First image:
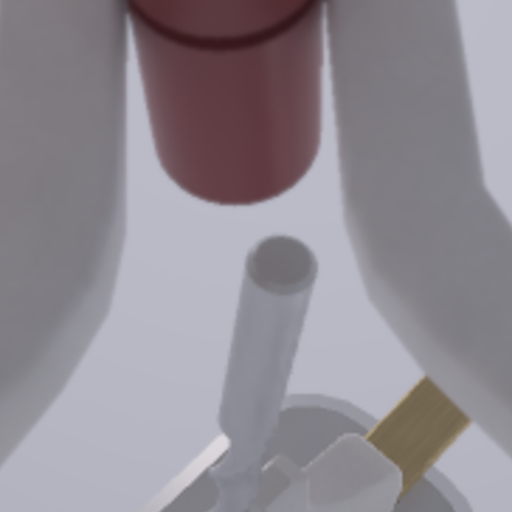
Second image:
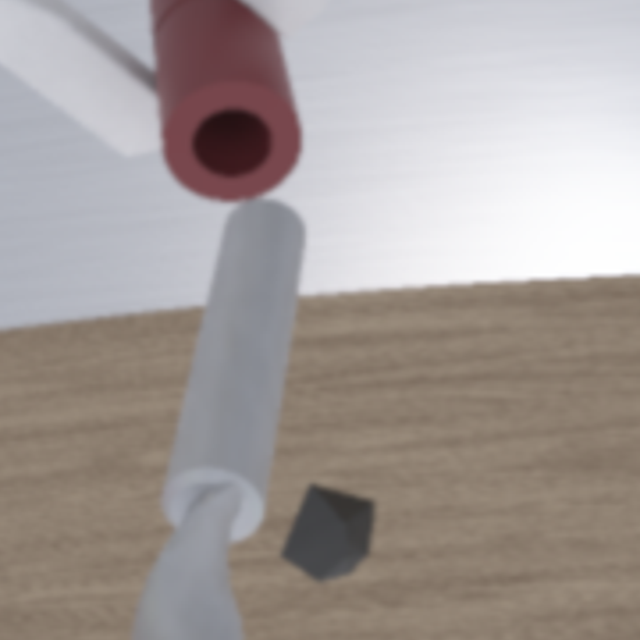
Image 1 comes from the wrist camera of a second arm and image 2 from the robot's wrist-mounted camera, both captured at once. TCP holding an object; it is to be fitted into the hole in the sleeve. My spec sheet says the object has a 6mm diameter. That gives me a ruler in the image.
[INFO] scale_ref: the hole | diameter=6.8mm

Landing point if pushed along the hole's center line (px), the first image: [278, 147]
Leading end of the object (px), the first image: [282, 260]
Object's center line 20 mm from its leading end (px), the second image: [234, 394]
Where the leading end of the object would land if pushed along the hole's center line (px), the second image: [245, 111]
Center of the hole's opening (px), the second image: [232, 143]
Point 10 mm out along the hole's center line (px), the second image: [242, 203]

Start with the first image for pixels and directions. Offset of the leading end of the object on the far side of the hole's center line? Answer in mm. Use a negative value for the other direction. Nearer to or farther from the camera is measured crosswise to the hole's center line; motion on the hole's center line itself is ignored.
-1.5

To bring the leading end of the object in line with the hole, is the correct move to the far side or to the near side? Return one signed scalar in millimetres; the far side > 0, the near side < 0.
1.5

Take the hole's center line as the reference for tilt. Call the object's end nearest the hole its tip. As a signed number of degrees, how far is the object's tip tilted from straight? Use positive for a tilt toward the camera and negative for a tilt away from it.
-8°

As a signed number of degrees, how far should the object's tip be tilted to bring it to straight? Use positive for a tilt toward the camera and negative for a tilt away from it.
+8°

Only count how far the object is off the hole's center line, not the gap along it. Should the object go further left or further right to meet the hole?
left

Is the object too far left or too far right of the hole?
right
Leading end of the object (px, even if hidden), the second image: [266, 228]
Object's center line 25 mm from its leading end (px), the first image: [253, 395]
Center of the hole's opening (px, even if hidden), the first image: [237, 131]
